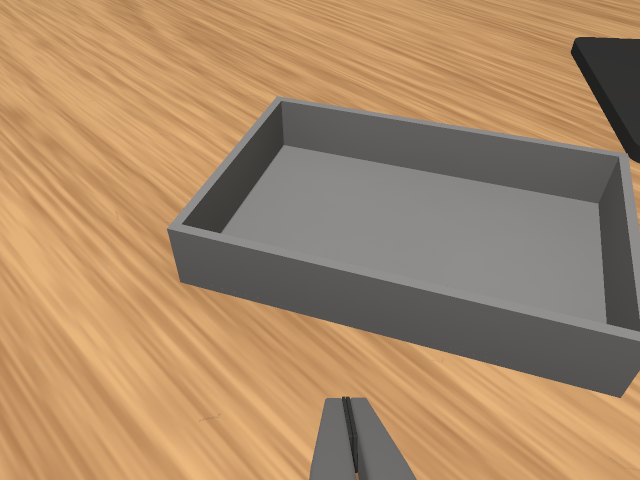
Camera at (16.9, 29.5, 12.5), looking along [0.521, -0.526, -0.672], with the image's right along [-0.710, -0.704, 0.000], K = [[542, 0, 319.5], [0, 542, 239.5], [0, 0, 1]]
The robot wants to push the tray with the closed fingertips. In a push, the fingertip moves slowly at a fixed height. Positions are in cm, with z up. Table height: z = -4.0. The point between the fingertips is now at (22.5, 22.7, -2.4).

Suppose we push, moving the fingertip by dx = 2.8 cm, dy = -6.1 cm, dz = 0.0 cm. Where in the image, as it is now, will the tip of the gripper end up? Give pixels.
(400, 265)

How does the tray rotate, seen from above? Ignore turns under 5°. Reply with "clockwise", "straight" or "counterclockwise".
straight
